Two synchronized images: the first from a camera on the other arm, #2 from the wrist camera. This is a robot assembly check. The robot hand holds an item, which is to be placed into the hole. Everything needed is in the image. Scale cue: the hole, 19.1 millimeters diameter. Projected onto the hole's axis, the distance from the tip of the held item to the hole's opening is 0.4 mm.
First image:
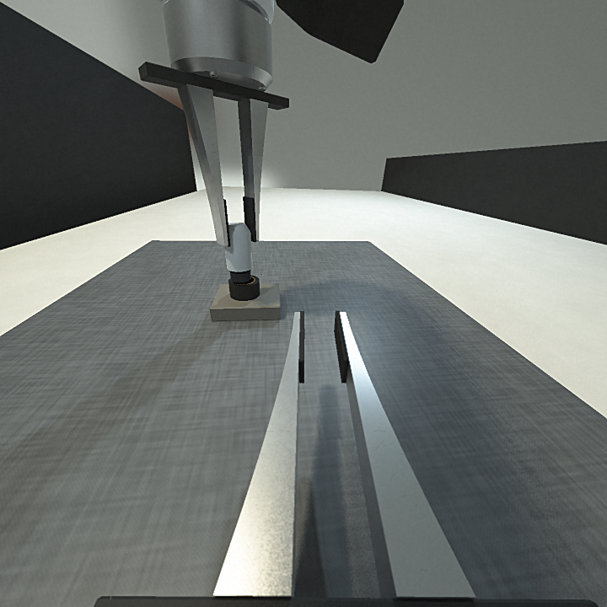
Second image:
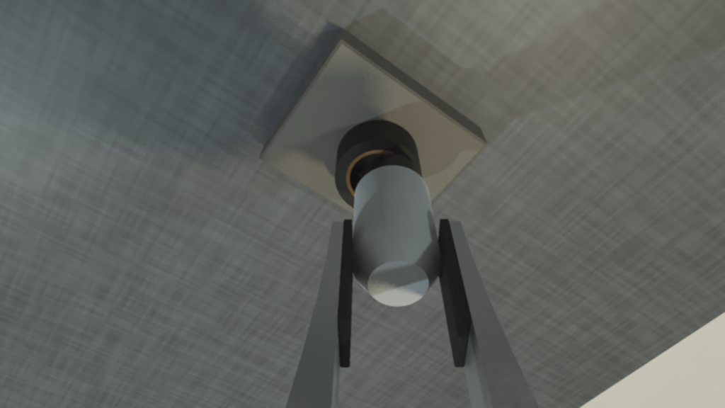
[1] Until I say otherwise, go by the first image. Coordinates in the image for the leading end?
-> (241, 281)

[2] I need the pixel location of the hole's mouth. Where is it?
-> (243, 280)

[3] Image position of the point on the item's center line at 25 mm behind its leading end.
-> (239, 255)

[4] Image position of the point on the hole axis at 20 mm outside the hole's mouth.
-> (242, 260)

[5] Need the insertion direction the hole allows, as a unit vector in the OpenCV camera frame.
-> [-0.03, 0.88, 0.47]

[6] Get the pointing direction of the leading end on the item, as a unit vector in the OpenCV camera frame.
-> [-0.04, 0.88, 0.47]

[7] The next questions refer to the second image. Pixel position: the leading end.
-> (390, 174)

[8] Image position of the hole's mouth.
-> (378, 178)

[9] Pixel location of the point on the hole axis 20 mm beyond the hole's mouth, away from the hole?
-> (379, 212)

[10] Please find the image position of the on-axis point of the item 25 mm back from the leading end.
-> (393, 218)

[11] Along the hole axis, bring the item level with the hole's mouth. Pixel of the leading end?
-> (389, 174)

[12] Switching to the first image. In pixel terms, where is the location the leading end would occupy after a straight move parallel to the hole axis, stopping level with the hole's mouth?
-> (241, 281)

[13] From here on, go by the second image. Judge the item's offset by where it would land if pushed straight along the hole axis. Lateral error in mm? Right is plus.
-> 4.0 mm

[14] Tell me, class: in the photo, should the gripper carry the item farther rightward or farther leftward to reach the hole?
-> It should carry it farther leftward.

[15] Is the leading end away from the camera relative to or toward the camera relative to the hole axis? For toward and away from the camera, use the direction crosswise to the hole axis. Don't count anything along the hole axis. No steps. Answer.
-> toward

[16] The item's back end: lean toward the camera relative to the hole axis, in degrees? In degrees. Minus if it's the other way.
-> 0

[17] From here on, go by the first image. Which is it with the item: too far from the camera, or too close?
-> Too close to the camera, 3.3 mm.

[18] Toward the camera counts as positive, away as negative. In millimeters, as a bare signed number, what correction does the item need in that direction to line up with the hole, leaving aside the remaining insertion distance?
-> -3.3
